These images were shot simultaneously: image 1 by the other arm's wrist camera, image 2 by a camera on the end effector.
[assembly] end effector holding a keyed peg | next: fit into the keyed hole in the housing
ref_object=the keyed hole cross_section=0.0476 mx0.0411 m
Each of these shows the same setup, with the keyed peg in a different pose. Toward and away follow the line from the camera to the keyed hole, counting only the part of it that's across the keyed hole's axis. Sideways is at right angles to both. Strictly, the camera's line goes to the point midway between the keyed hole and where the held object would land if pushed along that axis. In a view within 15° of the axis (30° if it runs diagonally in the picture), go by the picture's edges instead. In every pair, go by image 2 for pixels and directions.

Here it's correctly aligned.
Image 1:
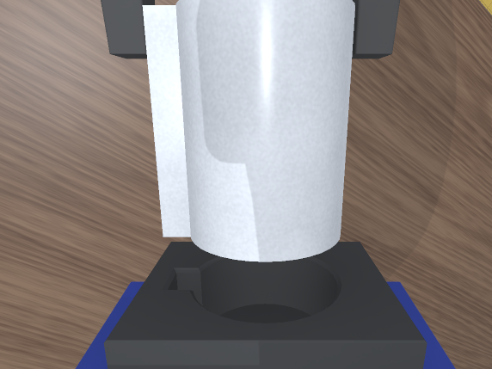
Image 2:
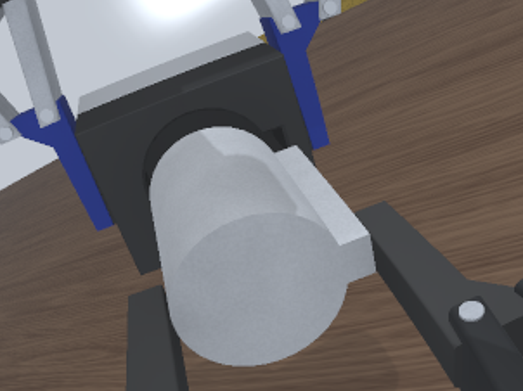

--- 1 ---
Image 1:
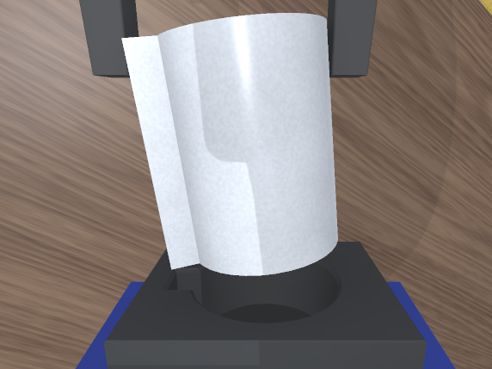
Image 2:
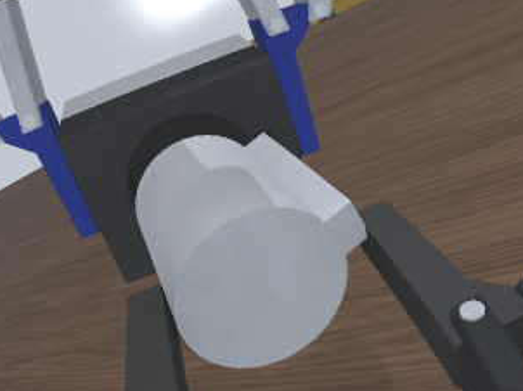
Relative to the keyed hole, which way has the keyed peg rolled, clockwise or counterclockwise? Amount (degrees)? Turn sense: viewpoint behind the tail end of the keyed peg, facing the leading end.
16° counterclockwise
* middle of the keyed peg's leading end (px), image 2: (202, 200)
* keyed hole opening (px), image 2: (195, 179)

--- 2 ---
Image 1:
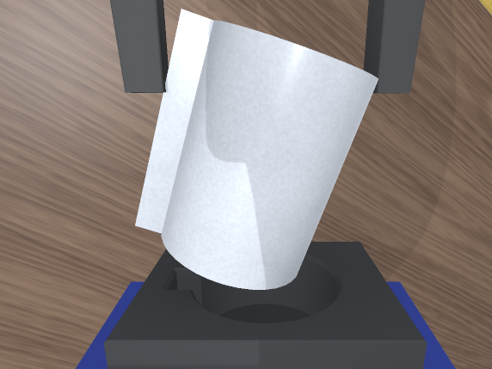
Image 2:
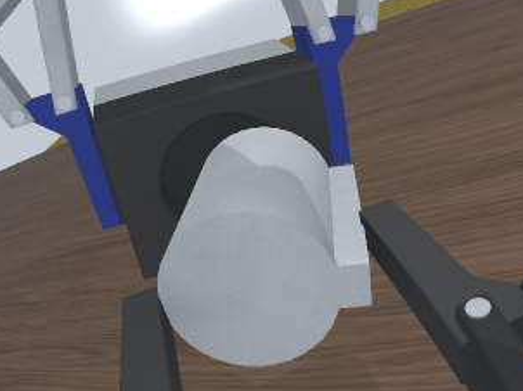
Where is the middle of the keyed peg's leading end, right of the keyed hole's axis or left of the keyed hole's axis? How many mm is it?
8.3 mm right
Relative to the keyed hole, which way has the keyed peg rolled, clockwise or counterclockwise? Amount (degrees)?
0°
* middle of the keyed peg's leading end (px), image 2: (266, 192)
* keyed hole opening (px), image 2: (227, 178)

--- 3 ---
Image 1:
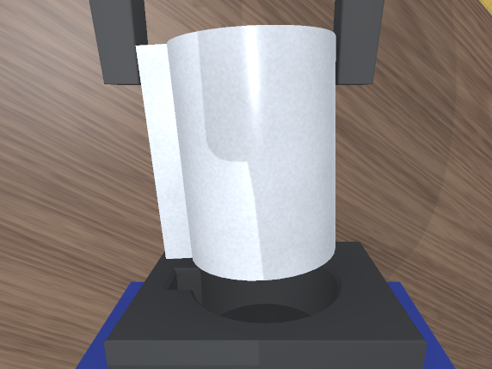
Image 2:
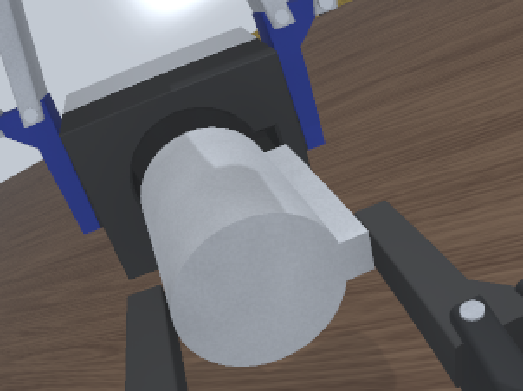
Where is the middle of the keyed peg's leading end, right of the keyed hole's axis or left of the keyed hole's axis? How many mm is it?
0.5 mm right
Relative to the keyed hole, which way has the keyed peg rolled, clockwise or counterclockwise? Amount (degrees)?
0°
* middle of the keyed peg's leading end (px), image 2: (208, 192)
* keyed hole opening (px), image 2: (199, 173)

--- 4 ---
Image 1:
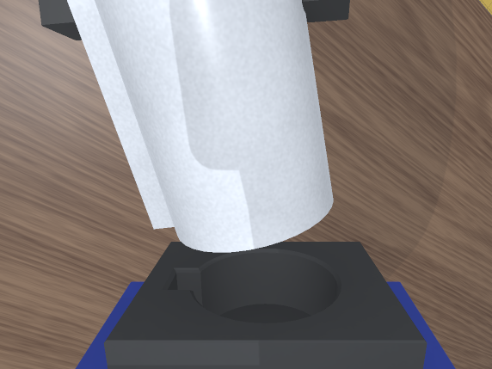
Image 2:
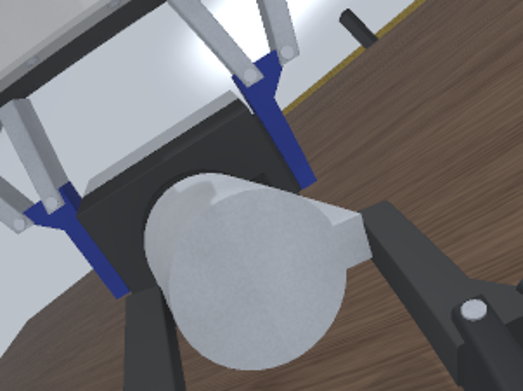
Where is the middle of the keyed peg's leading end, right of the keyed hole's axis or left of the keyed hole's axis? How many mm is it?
1.3 mm right
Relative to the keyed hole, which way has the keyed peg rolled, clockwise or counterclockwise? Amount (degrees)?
12° clockwise
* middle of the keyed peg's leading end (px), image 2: (210, 239)
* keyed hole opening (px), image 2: (203, 229)
